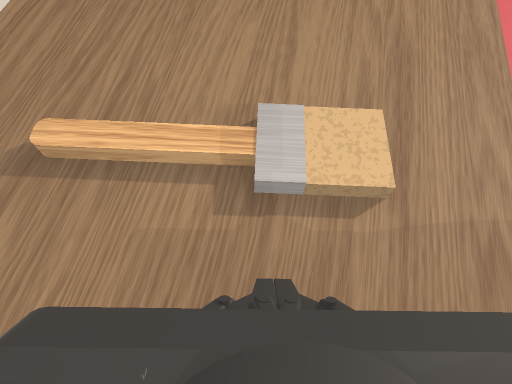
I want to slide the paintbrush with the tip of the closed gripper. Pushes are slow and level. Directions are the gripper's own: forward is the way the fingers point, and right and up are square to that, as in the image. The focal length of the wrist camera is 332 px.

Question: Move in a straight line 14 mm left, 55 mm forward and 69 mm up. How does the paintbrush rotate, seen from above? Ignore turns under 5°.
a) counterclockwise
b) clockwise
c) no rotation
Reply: c

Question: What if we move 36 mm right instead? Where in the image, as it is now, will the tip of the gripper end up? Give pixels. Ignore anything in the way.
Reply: (352, 289)
